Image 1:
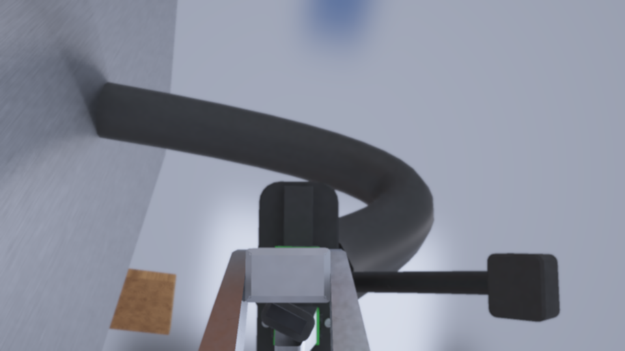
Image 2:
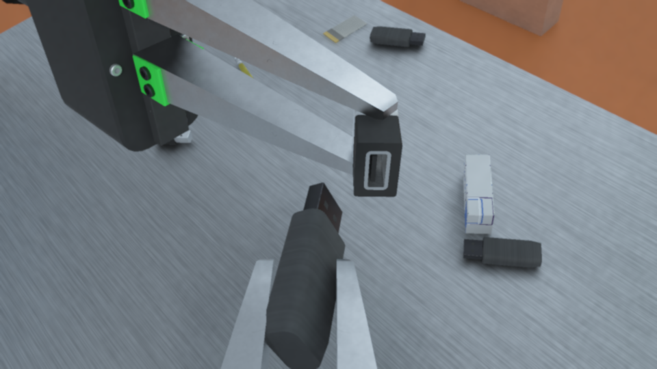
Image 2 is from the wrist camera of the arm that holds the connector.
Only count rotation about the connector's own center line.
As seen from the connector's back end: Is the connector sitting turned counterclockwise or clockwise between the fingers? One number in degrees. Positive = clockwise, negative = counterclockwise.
-27
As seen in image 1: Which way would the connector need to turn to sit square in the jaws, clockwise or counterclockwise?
counterclockwise
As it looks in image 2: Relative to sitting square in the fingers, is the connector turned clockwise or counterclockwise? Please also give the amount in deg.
counterclockwise, 27°
